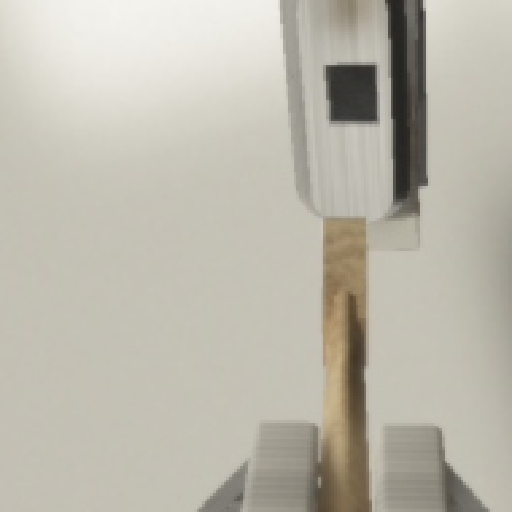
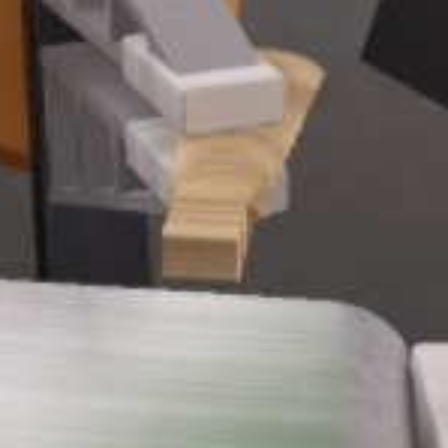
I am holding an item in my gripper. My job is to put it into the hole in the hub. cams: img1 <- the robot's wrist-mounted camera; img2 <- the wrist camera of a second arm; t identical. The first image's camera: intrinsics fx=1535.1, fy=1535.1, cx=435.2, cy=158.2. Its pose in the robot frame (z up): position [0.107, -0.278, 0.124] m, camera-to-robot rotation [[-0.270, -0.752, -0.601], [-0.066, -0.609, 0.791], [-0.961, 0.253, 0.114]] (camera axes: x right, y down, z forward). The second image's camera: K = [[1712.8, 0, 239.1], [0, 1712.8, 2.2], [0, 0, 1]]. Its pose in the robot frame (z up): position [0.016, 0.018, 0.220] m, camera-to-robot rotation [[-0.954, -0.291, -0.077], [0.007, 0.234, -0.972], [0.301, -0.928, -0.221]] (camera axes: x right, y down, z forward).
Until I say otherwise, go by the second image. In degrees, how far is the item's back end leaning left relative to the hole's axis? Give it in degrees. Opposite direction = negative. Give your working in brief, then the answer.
Tip at [200, 258]
30 mm back along its center line: [230, 157]
If it were straight, that would be at [221, 155]
The difference has a component of 8.9 px right
At about 8.39 px/mm, that's 8.9 / 8.39 = 1.1 mm
Its back end leans asin(1.1 / 30) = 2° that way, so its tip points left
So: -2
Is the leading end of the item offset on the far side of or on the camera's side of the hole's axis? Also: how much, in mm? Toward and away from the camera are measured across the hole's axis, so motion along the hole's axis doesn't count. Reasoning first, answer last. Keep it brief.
The second image: tip at [200, 258], hole at [143, 362]
The first image: tip at [346, 240], hole at [352, 95]
Let g be the gap along the axis, d the offset away from the second image's camera, and s the offset to the right in the second image
s ≈ 3.1 mm
In the second image it looks 11.5 mm out along the axis: 0.47 g - 0.88 d + 0.02 s = 11.5
In the first image it looks 16.4 mm out along the axis: 0.63 g - 0.17 d + 0.76 s = 16.4
Solving: g = 21.9 mm, d = -1.3 mm
So: 1.3 mm to the camera's side
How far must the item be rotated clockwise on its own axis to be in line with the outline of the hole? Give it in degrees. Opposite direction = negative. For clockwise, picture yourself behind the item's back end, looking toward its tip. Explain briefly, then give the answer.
Across its tip, its midline runs from [163, 256] to [237, 260]
Matched to the hole, that would run from [163, 255] to [237, 261]
So it's rolled about 2° clockwise
So: -2
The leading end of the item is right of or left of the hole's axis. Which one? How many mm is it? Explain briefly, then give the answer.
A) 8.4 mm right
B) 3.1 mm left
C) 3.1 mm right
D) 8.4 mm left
Tip at [200, 258], hole at [143, 362]
Gap along the axis ≈ 21.9 mm
Pushed straight in, it lands at [179, 357]
Its miss has a component of 34.6 px right
Scale that way ≈ 11.09 px/mm
Offset = 34.6 / 11.09 = 3.1 mm
So: C
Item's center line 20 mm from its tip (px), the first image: [345, 380]
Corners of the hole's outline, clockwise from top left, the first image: [326, 66], [375, 64], [378, 123], [330, 124]
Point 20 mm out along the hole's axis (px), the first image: [351, 207]
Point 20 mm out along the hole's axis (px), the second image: [166, 270]
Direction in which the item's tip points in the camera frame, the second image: [-0.10, 0.26, -0.96]
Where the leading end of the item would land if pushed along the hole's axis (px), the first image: [348, 116]
